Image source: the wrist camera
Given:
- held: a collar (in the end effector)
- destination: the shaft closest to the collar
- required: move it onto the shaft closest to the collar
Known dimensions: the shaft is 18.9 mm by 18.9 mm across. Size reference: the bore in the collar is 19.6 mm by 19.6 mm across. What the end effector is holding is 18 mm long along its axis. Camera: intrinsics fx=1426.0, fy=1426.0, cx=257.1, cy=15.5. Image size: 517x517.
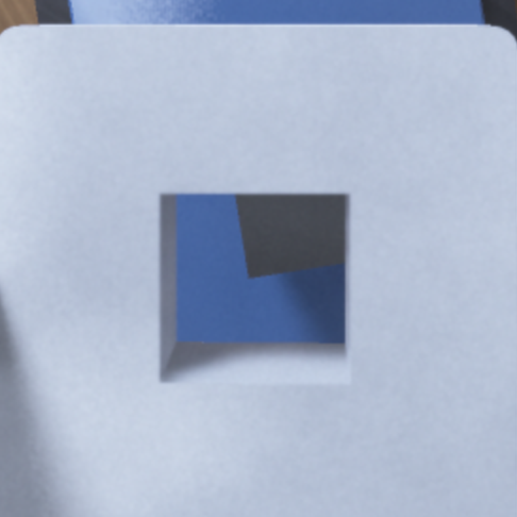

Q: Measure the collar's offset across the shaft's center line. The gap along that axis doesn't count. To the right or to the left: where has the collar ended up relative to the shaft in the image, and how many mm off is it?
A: To the left, 6 mm

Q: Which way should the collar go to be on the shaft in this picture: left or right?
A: right

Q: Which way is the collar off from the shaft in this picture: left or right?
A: left

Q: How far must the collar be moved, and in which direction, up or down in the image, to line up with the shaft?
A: 4 mm up

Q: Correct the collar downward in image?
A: No

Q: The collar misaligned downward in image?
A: Yes

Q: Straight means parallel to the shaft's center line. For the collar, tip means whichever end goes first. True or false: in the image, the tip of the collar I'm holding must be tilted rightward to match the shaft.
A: False

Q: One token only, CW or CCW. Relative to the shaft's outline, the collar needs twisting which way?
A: CCW

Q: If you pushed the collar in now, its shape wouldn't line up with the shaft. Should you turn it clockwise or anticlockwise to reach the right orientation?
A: Turn it anticlockwise.

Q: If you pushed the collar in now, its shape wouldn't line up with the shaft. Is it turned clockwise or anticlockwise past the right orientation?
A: It's turned clockwise past it.
